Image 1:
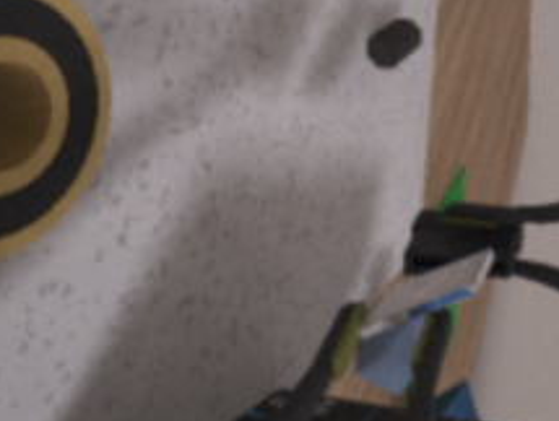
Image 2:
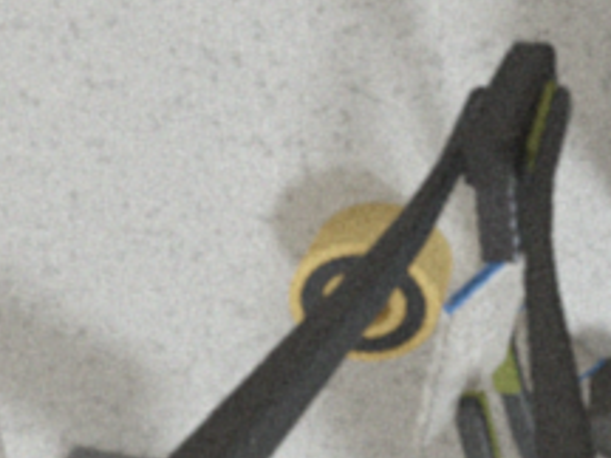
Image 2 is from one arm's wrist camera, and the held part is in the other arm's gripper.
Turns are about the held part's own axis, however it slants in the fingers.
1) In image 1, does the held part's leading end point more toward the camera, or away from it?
away

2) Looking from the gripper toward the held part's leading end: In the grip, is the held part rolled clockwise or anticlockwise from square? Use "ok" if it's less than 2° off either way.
anticlockwise
